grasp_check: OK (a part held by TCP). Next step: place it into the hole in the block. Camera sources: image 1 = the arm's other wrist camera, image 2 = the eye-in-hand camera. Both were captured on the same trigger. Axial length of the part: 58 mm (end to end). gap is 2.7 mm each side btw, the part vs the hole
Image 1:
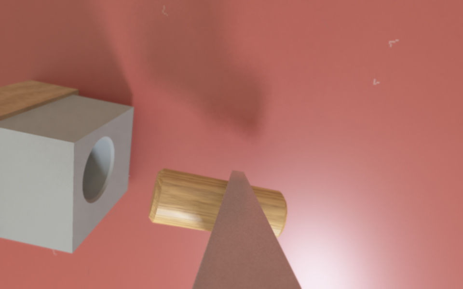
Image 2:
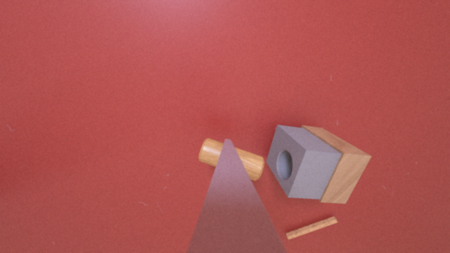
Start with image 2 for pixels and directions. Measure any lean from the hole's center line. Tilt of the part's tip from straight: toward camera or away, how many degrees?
Toward, 9.2°
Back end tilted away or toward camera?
away
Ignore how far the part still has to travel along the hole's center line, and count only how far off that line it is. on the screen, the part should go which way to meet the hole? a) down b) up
b
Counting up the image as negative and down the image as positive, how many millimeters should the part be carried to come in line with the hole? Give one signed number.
-6.4 mm
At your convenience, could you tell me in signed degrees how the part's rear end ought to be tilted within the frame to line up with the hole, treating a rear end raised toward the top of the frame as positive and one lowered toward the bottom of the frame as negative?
-14.1°
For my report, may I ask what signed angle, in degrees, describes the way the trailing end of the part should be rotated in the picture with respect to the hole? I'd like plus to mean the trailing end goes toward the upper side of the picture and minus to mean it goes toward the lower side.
-14.1°
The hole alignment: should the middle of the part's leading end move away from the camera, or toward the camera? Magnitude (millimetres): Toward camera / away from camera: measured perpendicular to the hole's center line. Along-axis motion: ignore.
9.6 mm away
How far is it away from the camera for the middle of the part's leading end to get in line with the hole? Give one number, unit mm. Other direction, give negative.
9.6
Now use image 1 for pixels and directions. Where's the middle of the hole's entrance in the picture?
[99, 169]
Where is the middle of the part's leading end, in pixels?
[153, 193]
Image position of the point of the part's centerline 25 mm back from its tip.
[210, 204]
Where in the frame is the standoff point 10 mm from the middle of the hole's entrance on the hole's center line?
[120, 174]
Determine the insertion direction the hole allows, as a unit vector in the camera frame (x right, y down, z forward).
[-0.98, -0.20, 0.04]
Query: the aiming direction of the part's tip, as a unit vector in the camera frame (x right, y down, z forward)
[-0.95, -0.21, -0.25]
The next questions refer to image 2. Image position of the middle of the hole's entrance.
[283, 164]
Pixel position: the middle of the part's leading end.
[260, 169]
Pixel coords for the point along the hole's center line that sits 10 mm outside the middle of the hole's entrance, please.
[274, 163]
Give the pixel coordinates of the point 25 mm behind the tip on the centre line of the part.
[235, 160]
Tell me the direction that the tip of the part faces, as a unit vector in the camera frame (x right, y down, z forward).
[0.95, 0.32, -0.05]
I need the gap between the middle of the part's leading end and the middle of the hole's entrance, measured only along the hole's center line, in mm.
29.3
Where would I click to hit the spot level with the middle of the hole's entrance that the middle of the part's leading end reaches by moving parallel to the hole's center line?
[289, 171]
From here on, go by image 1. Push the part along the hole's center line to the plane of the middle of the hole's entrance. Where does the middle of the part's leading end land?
[87, 180]
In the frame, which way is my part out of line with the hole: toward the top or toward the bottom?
bottom
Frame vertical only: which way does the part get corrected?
Toward the top
